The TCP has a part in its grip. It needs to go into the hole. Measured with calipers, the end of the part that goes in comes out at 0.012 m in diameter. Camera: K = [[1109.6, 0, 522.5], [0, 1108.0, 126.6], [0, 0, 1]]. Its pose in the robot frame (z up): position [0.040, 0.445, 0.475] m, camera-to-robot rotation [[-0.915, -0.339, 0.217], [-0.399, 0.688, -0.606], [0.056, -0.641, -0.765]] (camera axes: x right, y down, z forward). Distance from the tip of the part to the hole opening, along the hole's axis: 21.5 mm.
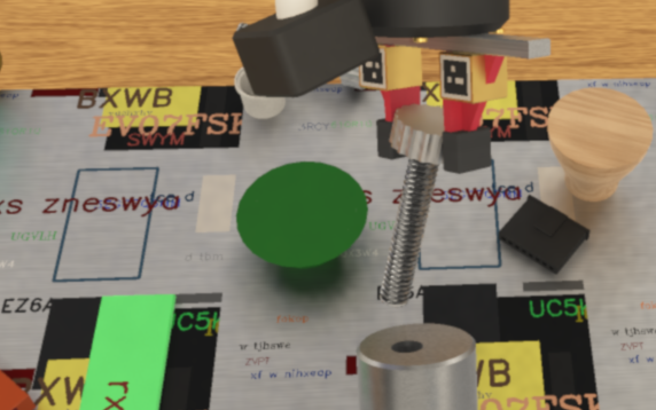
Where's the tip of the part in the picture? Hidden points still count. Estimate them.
(393, 299)
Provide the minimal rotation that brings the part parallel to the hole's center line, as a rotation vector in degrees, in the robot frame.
[6, 15, 8]
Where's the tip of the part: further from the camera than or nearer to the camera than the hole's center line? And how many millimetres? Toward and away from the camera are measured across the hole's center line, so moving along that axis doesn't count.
Nearer, 3.9 mm
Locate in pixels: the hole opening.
(407, 346)
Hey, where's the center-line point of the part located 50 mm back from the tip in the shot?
(418, 188)
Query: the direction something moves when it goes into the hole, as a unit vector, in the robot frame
[-0.31, 0.56, -0.77]
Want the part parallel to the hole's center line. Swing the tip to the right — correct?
Yes
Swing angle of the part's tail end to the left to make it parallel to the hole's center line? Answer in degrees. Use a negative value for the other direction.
13
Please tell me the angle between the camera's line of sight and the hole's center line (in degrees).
68 degrees
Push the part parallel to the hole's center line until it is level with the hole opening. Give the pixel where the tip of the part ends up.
(396, 351)
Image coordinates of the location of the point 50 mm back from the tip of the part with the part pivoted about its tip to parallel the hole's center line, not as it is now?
(388, 176)
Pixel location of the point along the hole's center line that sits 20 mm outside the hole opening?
(405, 299)
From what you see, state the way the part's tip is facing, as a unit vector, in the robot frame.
[-0.02, 0.49, -0.87]
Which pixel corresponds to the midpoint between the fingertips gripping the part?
(433, 161)
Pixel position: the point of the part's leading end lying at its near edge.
(393, 307)
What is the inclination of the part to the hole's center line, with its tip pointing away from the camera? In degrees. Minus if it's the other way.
13
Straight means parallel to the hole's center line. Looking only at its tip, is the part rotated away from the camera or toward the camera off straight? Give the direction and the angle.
Away from the camera, 13°
